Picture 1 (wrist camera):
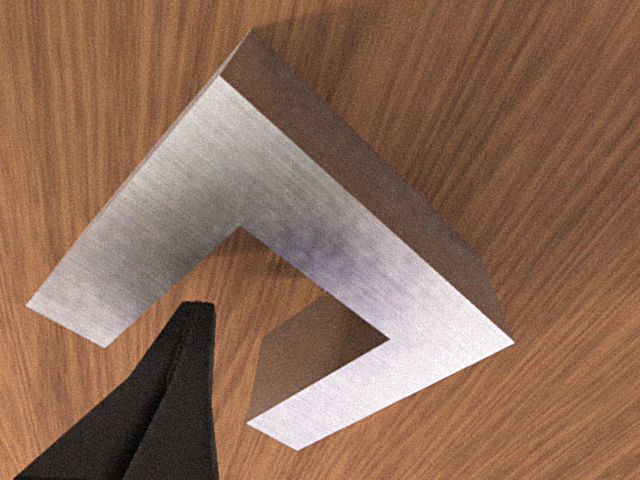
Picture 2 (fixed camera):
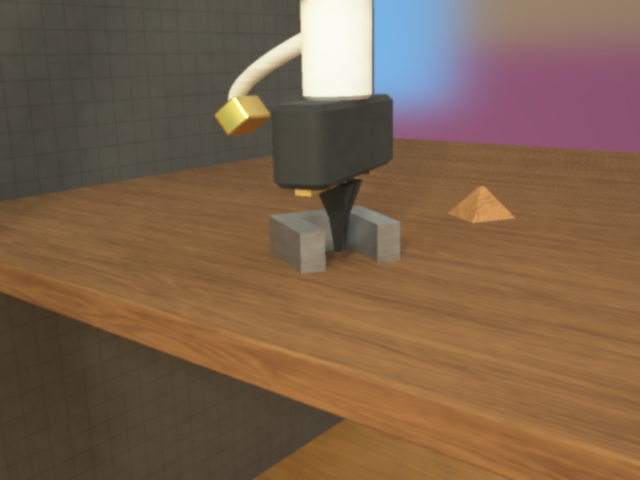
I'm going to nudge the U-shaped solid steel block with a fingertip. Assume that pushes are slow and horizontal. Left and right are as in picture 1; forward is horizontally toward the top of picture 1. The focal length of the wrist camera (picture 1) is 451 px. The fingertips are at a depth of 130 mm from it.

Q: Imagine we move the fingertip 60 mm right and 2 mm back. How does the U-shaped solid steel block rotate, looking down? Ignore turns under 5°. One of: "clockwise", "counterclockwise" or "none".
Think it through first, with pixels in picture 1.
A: The push goes from [199, 307] to [409, 319].
In picture 1, it goes mostly right.
The center of mass is at [295, 265]. Projected to the push's height, it's at [296, 255].
The push's line passes below the center of mass.
Pushing right, below the center of mass, turns it counterclockwise.
Answer: counterclockwise
